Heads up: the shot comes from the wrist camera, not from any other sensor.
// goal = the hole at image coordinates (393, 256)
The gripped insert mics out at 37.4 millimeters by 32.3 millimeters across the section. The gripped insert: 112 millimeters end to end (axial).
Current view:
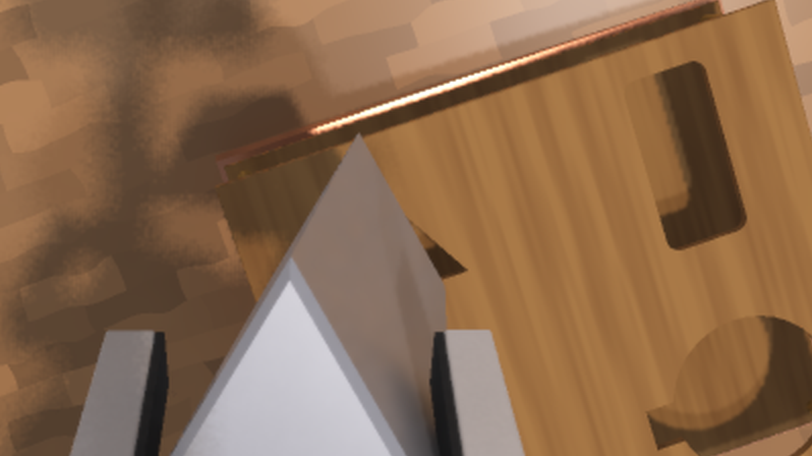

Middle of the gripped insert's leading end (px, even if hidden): (357, 232)
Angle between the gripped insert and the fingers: 25.2°
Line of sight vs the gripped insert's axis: 12.9°
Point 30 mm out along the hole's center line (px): (403, 281)

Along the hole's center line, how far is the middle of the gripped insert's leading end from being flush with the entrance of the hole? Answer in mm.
Can't tell exactly from nearly end-on: about 67 to 100 mm. A side view would help.
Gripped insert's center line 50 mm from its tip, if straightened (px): (375, 291)
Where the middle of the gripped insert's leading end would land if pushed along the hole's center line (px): (341, 177)
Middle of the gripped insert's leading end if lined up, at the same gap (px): (426, 337)

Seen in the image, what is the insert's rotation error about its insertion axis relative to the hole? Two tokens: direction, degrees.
clockwise 19.1

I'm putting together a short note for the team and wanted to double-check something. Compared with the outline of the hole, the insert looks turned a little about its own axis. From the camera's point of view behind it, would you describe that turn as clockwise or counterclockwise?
Clockwise

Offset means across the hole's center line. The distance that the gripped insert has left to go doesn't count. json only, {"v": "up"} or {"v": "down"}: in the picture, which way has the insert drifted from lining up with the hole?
{"v": "up"}

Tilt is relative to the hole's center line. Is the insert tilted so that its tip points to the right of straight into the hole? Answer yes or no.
yes

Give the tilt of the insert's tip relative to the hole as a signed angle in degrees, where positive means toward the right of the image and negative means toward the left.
+7.2°

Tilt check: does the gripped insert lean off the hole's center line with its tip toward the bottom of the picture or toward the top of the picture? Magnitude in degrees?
Up, 1.0°
